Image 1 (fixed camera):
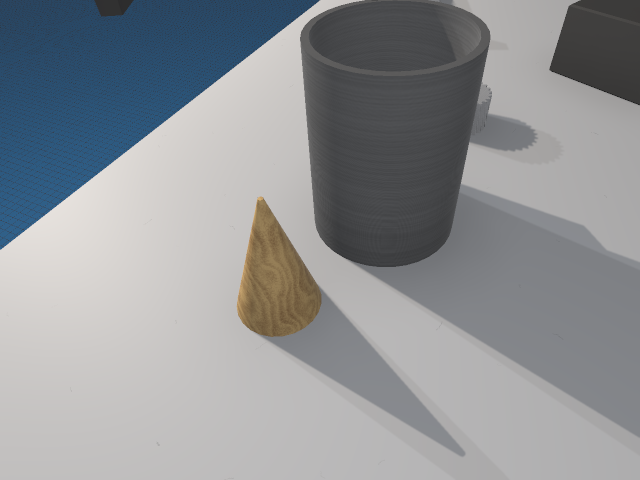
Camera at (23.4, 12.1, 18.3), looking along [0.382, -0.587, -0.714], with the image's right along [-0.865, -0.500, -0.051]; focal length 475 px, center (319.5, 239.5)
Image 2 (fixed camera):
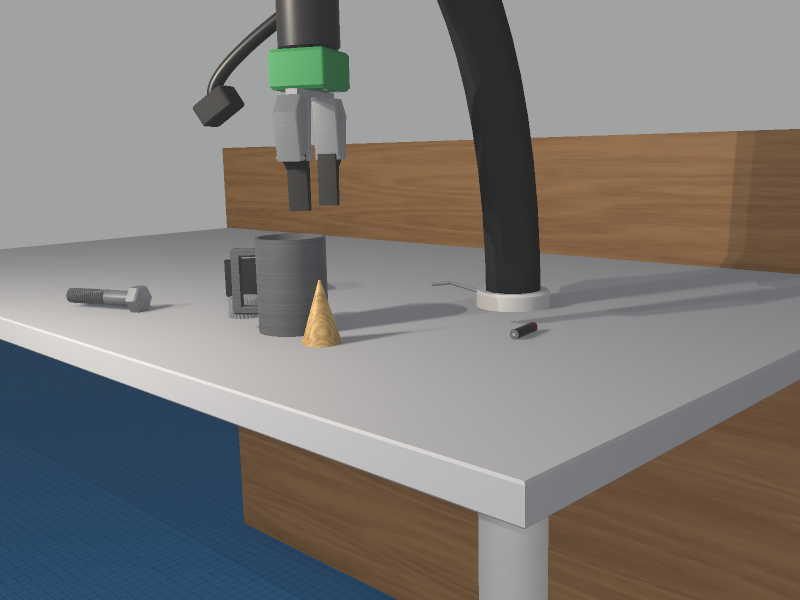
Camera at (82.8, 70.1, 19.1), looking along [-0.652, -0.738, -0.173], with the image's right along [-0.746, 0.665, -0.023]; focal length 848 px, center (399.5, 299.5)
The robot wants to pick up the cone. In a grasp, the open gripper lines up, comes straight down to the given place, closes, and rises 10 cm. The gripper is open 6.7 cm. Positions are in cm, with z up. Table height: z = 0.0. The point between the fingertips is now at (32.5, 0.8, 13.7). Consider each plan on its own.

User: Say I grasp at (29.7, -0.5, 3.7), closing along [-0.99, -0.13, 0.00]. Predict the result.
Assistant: A finger hits the cone on the way in.

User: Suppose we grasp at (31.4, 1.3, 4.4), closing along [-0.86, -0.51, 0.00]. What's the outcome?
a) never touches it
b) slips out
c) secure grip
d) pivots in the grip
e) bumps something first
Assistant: c

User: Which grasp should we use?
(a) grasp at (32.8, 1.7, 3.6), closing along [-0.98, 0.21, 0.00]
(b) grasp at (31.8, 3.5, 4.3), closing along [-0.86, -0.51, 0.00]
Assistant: (a)
